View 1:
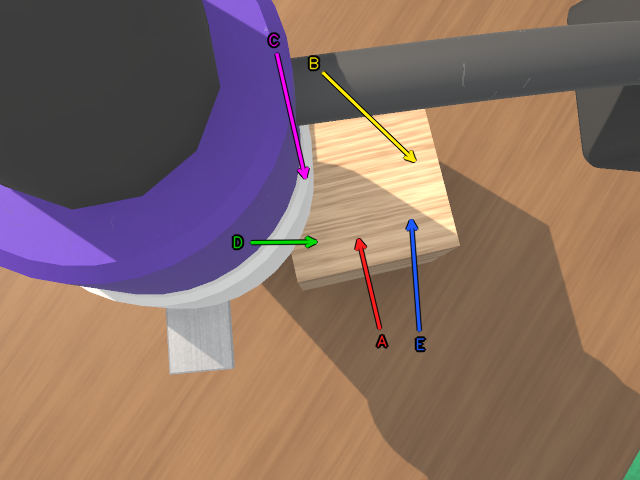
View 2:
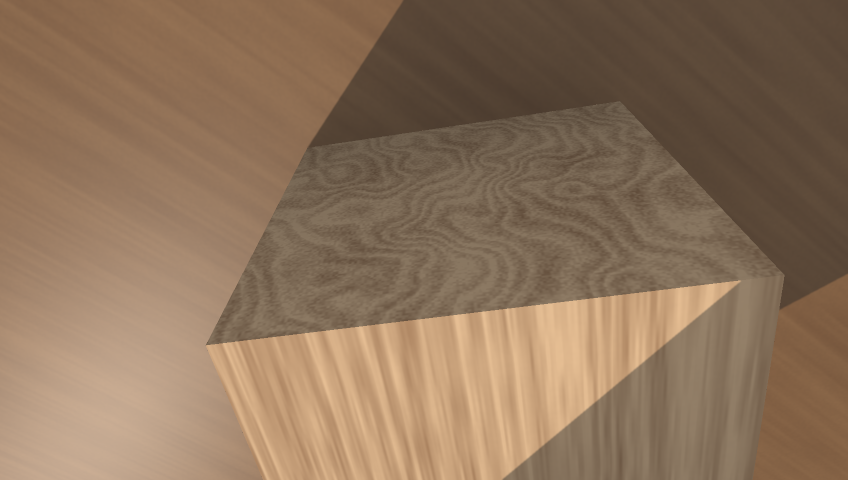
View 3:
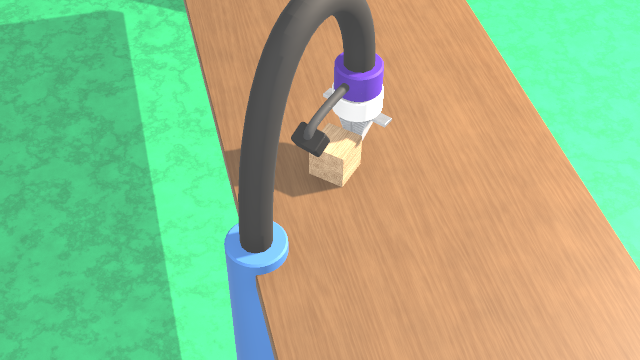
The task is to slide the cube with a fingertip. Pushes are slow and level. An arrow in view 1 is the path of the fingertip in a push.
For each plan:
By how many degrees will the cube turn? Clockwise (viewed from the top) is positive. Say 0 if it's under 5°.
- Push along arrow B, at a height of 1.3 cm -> 39
